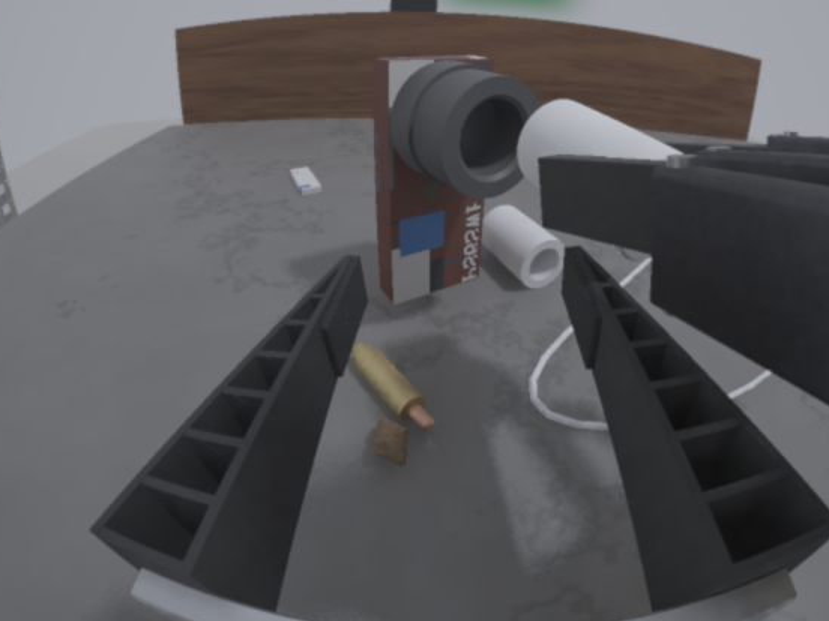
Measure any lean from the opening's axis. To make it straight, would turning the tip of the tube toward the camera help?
Yes

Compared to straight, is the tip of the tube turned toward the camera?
No

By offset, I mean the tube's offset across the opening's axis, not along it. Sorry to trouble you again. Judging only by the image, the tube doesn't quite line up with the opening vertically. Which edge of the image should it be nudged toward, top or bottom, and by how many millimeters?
Bottom, 6.1 mm

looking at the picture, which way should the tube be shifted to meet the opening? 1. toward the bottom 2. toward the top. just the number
1

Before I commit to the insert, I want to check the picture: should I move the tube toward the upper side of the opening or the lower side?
Move it toward the lower side in the picture.

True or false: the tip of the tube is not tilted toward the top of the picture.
False

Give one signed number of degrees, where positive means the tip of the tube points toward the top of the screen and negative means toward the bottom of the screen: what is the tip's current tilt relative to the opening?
7
